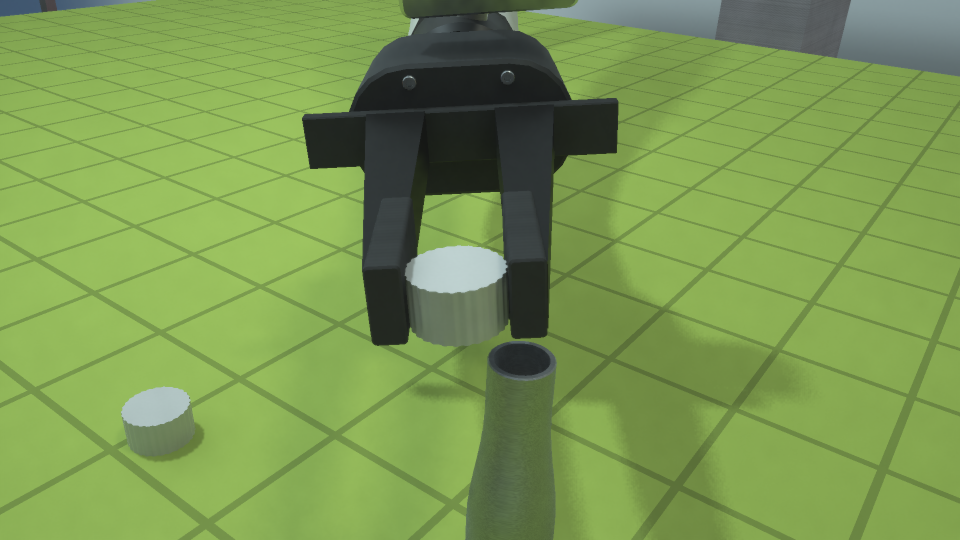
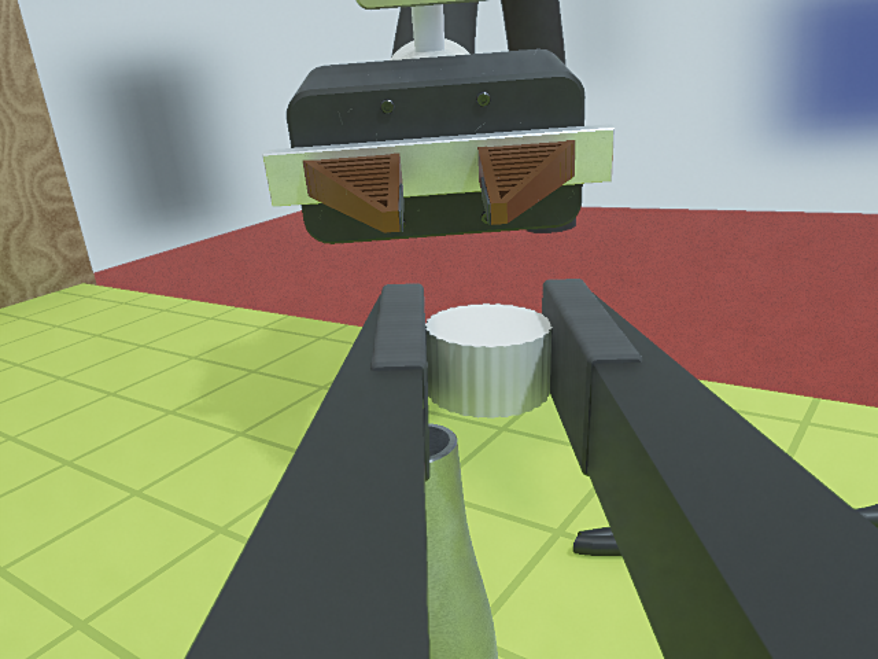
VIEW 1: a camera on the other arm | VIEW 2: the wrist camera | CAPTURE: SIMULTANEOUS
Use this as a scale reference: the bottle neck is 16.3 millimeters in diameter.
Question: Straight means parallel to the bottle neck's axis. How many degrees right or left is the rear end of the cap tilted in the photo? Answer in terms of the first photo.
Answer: 4.9° left.
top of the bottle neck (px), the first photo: (522, 359)
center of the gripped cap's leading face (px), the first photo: (459, 319)
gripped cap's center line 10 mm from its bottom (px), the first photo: (456, 280)
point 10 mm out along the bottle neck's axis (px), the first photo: (524, 322)
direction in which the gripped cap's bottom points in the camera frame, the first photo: [0.05, 0.89, 0.46]
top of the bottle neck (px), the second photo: (415, 442)
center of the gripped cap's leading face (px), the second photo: (488, 390)
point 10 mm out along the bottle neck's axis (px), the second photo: (409, 395)
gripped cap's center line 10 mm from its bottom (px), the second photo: (488, 340)
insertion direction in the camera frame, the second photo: [0.11, 0.93, 0.34]
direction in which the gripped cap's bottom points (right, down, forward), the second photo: [0.02, 0.94, 0.34]
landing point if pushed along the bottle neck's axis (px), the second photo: (492, 436)
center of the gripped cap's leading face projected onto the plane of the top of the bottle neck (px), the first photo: (458, 355)
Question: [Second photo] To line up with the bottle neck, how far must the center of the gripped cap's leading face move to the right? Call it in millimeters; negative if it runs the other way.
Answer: -14.8
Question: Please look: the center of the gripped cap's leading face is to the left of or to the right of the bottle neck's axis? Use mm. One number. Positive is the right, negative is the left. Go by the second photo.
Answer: 14.8
